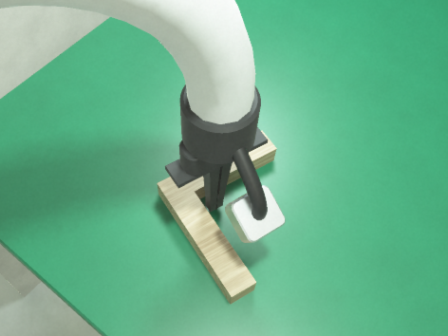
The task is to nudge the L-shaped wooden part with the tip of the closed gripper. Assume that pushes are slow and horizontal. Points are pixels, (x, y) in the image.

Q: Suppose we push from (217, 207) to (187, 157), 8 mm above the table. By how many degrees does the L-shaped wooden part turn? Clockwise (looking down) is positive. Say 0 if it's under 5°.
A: 0
